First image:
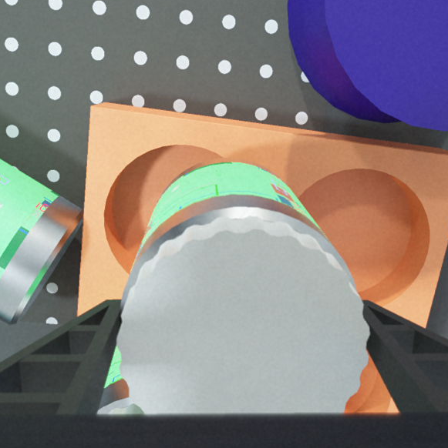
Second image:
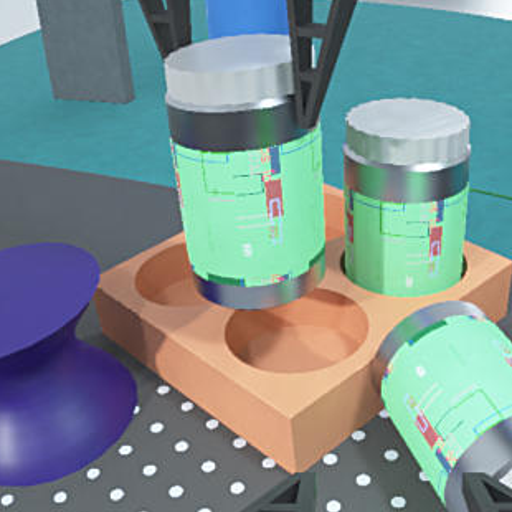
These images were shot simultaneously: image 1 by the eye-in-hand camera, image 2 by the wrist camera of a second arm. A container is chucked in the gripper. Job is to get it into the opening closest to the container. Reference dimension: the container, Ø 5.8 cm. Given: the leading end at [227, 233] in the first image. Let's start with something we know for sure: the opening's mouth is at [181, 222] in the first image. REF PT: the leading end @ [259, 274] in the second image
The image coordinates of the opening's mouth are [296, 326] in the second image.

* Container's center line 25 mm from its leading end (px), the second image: [254, 224]
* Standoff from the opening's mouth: 21.4 mm
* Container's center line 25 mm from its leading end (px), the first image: [229, 252]
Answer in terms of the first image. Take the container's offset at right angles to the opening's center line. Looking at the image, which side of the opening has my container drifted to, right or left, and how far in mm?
Right, 18.1 mm
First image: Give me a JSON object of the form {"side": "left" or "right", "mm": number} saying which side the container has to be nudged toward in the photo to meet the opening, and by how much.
{"side": "left", "mm": 18.1}
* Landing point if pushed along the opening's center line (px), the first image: [225, 220]
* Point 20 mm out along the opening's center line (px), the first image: [179, 235]
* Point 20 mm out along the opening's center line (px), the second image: [293, 288]
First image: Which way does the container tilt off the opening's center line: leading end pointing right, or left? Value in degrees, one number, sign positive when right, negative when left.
0
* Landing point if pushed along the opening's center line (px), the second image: [264, 314]
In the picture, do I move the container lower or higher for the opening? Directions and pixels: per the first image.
Move it lower in the picture.
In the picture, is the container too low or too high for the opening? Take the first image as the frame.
It's too high in the picture.
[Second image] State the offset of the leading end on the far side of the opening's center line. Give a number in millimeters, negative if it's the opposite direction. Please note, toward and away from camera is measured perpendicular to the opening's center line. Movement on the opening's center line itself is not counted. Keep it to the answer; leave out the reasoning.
11.7
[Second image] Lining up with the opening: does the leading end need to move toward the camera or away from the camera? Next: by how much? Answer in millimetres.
Toward, 11.7 mm
